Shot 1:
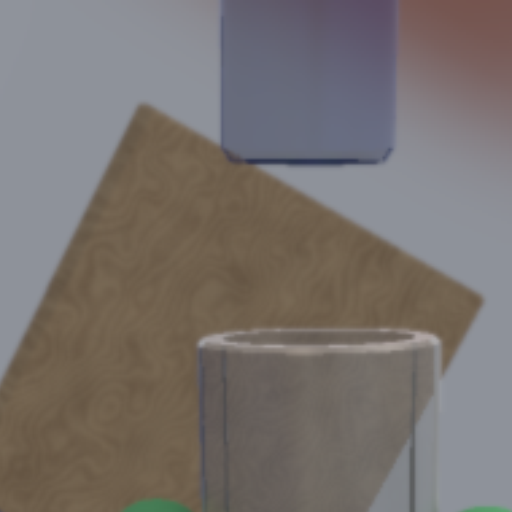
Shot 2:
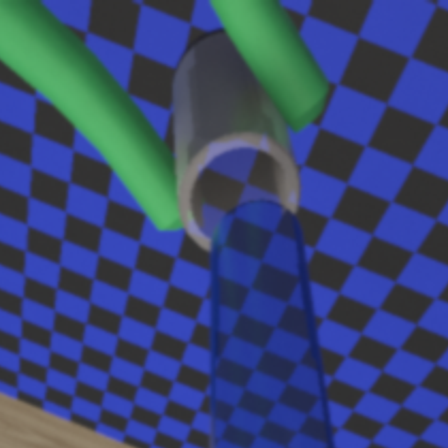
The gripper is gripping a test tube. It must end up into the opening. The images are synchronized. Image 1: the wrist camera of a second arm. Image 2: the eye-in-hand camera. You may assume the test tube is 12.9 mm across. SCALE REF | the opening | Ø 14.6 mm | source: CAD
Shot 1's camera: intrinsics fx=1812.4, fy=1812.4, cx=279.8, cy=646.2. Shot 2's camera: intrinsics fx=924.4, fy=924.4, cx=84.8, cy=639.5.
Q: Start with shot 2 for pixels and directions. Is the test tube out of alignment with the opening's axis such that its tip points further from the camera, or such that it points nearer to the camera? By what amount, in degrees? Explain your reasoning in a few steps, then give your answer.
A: If it were straight, the test tube would be seen about 27° from end-on
It's seen about 25° from end-on
Its back end leans 27 - 25 = 2° nearer to the camera, so its tip points further from the camera
Final answer: Further, 2°
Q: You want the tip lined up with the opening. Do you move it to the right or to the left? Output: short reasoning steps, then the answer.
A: Tip at [256, 243], opening at [239, 198]
Gap along the axis ≈ 12.8 mm
Pushed straight in, it lands at [249, 202]
Its miss has a component of 9.3 px to the right
Scale that way ≈ 6.9 px/mm
Offset = 9.3 / 6.9 = 1.3 mm
Final answer: Left
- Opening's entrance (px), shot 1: [318, 337]
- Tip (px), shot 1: [307, 161]
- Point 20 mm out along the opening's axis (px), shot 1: [316, 59]
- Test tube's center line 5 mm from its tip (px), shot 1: [308, 91]
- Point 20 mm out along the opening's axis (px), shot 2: [249, 264]
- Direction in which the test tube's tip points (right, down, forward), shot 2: [0.09, -0.74, 0.67]
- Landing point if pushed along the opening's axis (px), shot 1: [309, 335]
